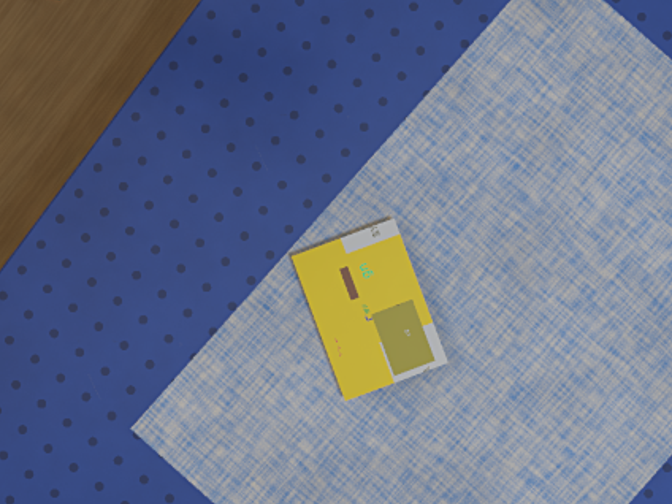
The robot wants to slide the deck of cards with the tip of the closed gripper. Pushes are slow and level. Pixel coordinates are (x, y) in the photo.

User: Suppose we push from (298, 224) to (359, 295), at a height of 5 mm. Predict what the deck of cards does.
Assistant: It slides along with almost no turn.
